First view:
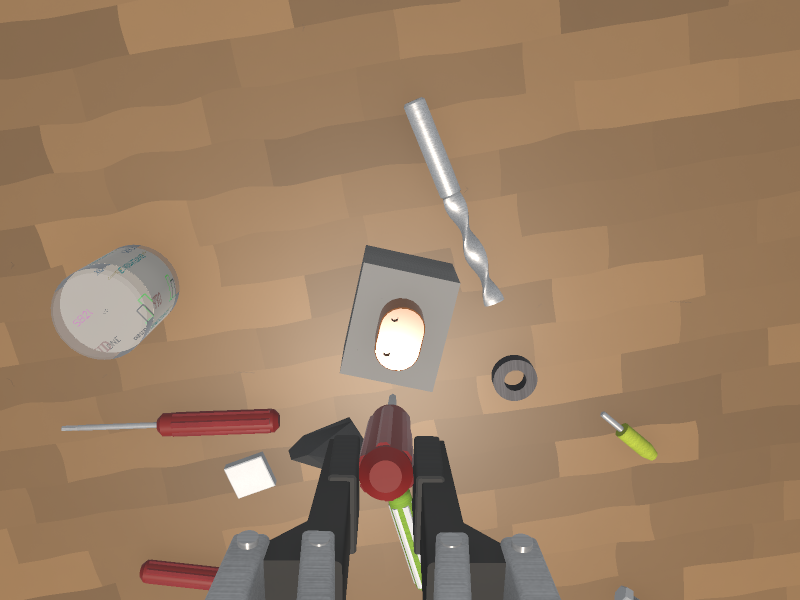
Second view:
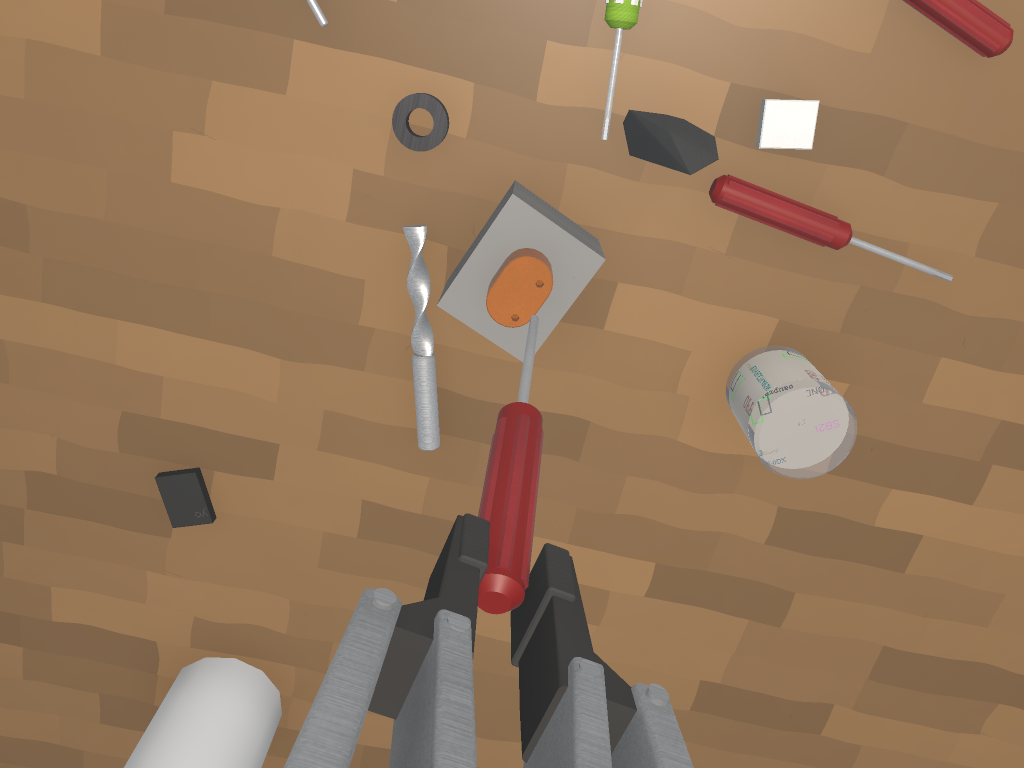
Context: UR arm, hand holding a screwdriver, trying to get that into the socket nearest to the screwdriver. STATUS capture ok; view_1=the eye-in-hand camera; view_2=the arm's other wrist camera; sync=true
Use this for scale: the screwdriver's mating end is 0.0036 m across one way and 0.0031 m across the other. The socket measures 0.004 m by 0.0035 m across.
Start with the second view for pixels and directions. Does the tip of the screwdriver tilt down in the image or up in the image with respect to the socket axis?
Up
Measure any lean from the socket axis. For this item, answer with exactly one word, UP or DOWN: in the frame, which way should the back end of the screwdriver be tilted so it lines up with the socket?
UP
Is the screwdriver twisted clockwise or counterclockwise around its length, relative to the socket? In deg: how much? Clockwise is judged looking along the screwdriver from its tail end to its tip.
Unclear from this view: somewhere between 7 deg clockwise and 24 deg counterclockwise. A closer look or another angle would help.
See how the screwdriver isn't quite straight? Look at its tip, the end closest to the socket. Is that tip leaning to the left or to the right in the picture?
Right
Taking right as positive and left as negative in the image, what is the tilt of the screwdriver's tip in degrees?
4°
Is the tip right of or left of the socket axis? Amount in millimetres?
Left, 2.2 mm
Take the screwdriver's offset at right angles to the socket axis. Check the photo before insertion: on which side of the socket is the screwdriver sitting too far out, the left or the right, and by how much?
The left, 2.2 mm
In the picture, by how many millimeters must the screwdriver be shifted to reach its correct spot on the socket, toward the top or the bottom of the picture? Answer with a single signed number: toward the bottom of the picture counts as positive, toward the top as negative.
+1.3 mm
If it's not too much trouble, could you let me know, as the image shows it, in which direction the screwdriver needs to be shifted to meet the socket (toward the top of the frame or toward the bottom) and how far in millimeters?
Toward the bottom of the frame, 1.3 mm
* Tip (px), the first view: (392, 397)
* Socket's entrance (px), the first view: (386, 353)
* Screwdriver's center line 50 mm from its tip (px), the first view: (390, 417)
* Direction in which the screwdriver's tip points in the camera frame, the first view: [0.01, -0.02, 1.00]
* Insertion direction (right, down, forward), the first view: [-0.02, -0.27, 0.96]
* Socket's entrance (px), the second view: (539, 283)
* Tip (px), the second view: (534, 318)
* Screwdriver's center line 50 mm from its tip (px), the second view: (523, 395)
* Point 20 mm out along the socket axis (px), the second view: (539, 295)
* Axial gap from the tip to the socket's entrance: 57.9 mm
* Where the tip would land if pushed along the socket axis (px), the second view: (534, 281)
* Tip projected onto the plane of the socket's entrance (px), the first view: (391, 353)
